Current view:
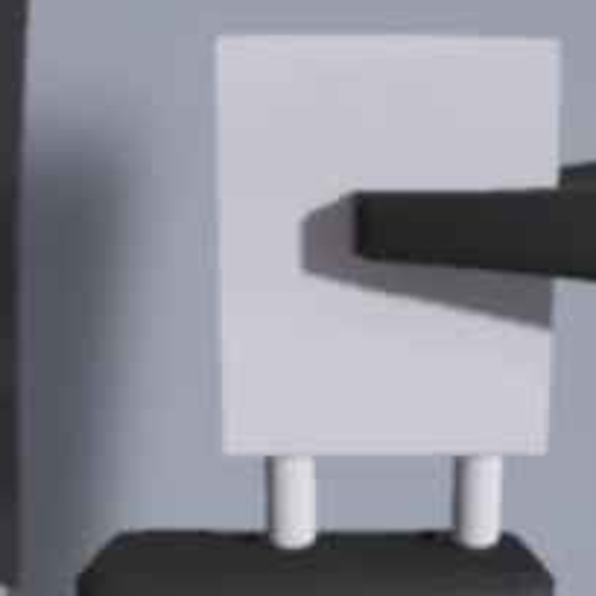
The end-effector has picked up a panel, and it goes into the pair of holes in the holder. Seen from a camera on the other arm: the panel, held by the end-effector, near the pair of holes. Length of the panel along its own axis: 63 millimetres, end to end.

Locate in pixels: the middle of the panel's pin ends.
(382, 541)
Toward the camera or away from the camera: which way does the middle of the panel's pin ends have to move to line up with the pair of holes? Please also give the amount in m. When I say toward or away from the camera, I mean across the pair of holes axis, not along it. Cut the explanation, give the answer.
Away, 0.0052 m
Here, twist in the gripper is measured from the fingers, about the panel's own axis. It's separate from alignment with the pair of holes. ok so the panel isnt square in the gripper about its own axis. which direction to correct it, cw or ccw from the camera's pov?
ccw
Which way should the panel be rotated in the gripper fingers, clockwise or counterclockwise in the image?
Counterclockwise
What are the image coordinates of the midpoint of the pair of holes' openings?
(355, 537)
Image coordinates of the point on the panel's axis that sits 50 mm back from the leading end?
(386, 149)
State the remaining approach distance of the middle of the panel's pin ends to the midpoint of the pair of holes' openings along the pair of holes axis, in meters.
0.0006 m
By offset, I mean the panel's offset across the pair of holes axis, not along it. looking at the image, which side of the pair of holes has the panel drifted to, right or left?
right
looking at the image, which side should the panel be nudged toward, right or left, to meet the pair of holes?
left
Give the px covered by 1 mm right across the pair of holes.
7.5
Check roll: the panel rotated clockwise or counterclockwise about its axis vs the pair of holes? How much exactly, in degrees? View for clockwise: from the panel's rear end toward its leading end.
0°
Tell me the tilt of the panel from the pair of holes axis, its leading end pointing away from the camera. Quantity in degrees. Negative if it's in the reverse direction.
10
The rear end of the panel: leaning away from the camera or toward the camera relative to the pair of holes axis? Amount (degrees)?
Toward, 10°
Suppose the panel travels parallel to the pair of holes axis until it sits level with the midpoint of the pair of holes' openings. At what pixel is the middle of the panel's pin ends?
(382, 545)
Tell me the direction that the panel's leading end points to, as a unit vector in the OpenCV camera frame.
[0.00, 0.95, 0.32]
